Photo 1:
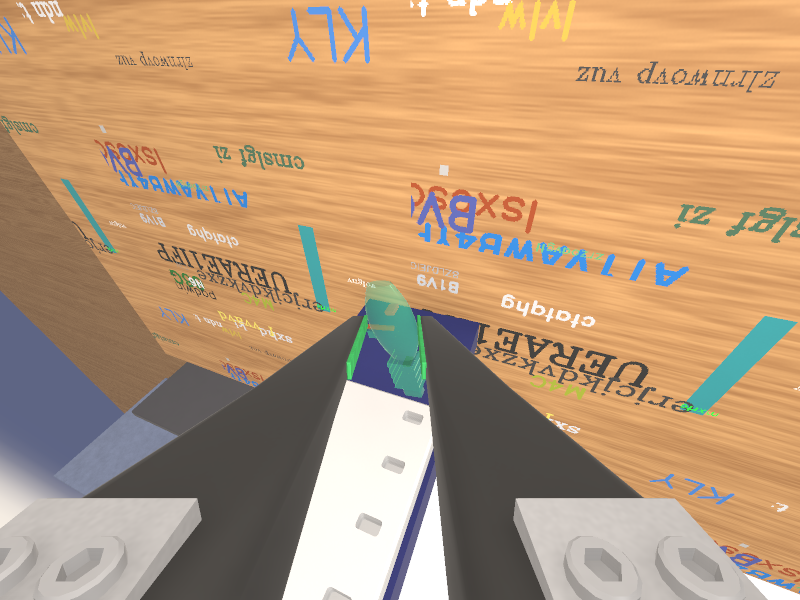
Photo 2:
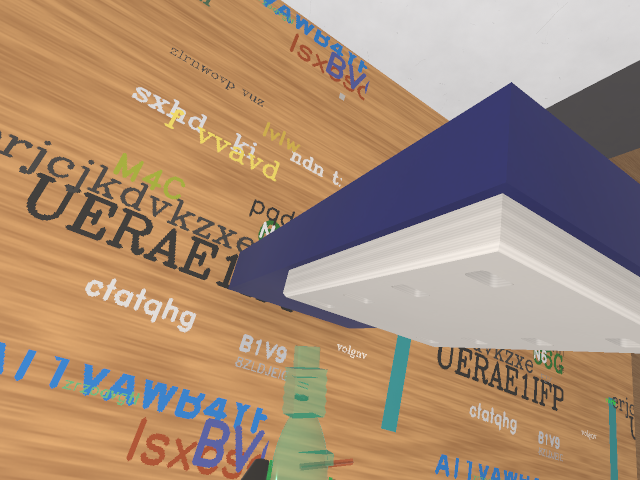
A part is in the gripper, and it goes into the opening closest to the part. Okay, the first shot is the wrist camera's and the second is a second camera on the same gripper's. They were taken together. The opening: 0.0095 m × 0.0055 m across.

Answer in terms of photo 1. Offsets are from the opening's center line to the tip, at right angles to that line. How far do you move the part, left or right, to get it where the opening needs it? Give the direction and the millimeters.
2 mm left
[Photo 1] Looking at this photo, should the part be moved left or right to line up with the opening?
It should be moved left.
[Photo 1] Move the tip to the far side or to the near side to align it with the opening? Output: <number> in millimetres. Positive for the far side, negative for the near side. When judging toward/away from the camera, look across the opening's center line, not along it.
-3
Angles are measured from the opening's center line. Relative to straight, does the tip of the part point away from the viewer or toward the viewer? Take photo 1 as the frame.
toward
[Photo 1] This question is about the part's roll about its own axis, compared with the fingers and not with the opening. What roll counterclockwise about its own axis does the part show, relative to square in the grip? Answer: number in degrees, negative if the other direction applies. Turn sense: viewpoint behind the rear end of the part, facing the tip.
-21.2
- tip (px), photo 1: (414, 392)
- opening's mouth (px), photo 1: (412, 417)
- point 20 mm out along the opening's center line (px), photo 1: (411, 392)
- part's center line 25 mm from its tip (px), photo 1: (401, 352)
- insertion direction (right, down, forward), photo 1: [0.05, 0.78, 0.63]
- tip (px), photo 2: (307, 346)
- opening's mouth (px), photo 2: (322, 304)
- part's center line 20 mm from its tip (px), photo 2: (303, 407)
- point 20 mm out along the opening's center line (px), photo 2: (309, 360)
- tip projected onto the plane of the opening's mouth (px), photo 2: (317, 304)
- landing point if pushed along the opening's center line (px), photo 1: (415, 411)
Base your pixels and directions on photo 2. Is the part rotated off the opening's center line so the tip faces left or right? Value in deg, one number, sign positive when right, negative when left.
-9.7
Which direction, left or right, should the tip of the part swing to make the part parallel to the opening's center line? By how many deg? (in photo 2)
9.7° right
